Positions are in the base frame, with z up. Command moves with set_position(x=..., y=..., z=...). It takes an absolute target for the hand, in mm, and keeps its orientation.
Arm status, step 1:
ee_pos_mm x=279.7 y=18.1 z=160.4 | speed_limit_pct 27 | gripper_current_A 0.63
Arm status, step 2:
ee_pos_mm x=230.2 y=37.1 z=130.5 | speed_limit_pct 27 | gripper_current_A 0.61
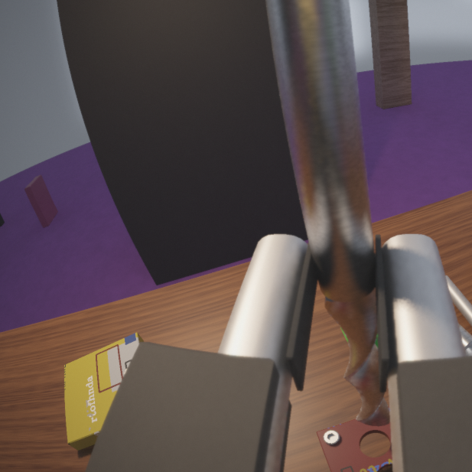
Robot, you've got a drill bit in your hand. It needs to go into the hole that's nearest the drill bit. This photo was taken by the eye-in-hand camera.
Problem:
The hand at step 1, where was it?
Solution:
x=279.7 y=18.1 z=160.4
